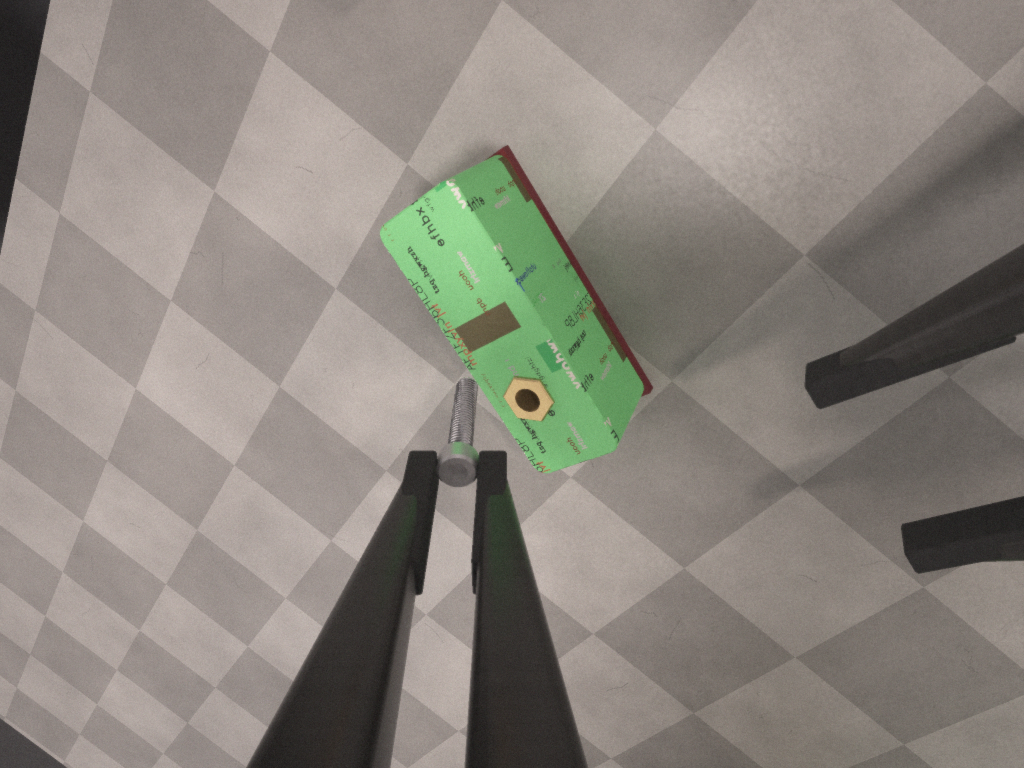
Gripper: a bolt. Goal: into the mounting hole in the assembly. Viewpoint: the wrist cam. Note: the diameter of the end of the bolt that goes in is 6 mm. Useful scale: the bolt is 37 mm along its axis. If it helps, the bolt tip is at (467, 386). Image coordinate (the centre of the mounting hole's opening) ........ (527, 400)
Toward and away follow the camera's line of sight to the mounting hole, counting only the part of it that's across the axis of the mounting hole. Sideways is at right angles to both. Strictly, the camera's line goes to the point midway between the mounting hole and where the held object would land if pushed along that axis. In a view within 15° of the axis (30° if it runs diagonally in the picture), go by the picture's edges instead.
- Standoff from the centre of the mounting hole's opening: 5.4 mm
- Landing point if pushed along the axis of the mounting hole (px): (475, 376)
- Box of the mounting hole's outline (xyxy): [515, 388, 539, 411]

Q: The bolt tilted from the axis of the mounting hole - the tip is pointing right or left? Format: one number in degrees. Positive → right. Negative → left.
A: -18

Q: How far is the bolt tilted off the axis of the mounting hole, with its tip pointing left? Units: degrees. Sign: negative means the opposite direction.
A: +18

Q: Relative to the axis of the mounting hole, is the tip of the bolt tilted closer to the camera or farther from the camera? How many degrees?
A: Farther, 13 degrees

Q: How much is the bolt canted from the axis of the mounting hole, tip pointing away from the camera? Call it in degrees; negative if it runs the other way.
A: +13
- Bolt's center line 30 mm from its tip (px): (459, 453)
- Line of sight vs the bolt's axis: 31 degrees
